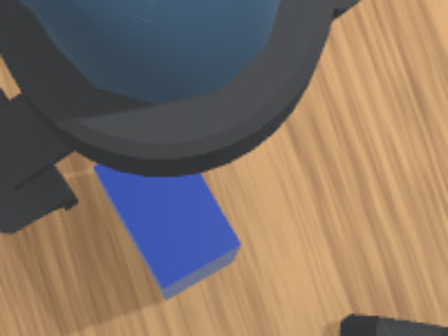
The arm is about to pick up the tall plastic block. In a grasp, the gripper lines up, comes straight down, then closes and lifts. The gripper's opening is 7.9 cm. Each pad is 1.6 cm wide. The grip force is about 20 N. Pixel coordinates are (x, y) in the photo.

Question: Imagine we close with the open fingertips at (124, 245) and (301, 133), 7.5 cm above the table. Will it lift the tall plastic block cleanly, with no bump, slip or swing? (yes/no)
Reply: yes
